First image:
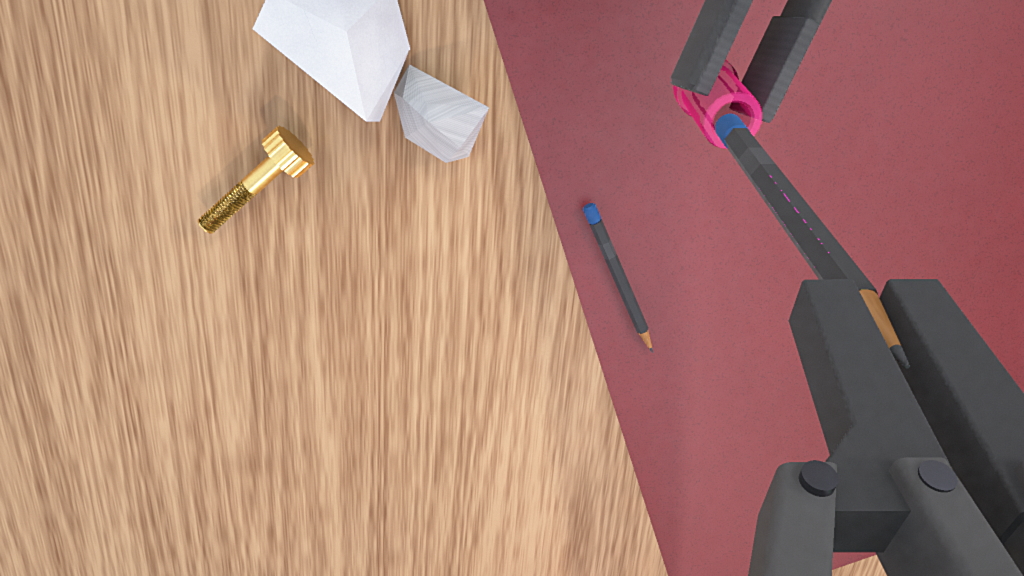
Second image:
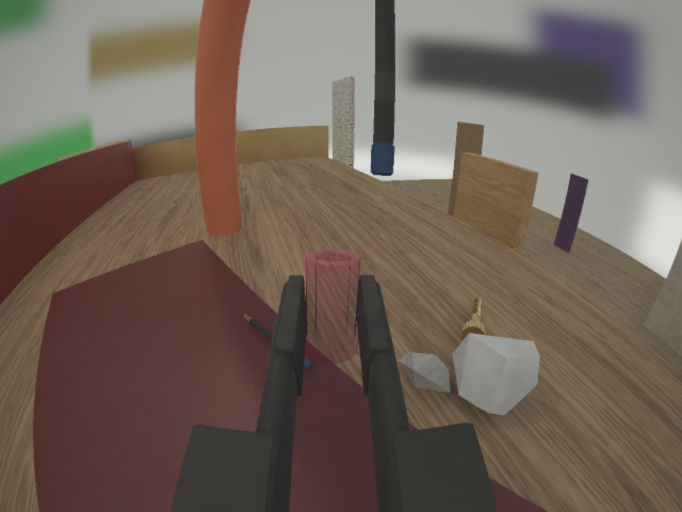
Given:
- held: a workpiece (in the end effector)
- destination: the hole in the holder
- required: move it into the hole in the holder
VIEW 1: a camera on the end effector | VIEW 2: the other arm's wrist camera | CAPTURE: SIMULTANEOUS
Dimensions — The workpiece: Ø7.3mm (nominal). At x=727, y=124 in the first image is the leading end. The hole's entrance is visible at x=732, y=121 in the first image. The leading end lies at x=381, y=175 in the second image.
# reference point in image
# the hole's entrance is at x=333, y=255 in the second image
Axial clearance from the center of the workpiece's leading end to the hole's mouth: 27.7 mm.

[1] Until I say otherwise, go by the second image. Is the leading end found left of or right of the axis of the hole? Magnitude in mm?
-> 14.5 mm right
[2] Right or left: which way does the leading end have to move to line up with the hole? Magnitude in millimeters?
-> 14.5 mm left
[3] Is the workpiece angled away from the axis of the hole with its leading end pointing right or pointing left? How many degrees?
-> 0 degrees
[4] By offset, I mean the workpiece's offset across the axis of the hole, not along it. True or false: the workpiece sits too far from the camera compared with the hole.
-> False
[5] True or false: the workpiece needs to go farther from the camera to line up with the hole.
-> True
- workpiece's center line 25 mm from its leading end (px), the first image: x=754, y=162
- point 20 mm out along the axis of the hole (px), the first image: x=751, y=146
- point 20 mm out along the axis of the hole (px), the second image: x=335, y=196
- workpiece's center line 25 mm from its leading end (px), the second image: x=384, y=97
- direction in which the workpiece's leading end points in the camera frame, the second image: [-0.03, 0.95, 0.30]
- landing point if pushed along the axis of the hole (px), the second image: x=376, y=260
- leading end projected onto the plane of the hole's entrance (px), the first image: x=702, y=91
